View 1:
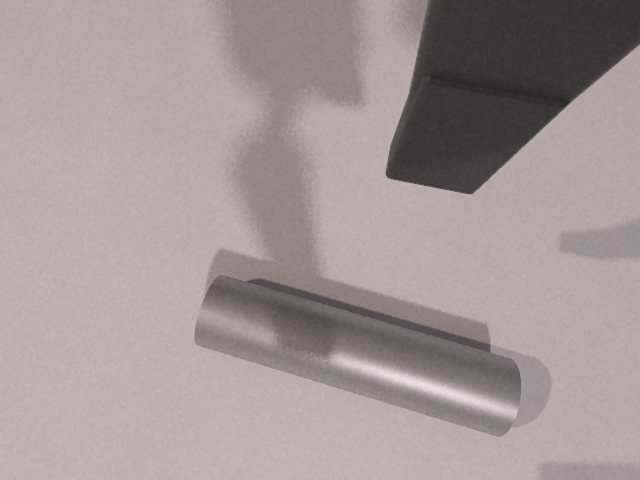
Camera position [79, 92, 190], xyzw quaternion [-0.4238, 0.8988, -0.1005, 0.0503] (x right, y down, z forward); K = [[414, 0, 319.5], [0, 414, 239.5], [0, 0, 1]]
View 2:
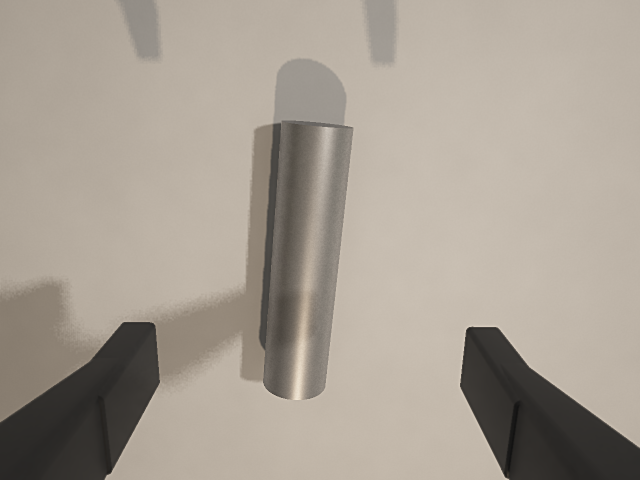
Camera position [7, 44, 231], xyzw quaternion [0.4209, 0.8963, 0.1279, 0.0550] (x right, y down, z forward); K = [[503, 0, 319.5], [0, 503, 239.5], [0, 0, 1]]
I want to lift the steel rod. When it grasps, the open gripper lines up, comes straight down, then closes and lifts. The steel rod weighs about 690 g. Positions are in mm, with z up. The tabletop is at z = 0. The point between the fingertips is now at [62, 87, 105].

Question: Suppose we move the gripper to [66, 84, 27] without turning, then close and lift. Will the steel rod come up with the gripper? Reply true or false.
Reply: false
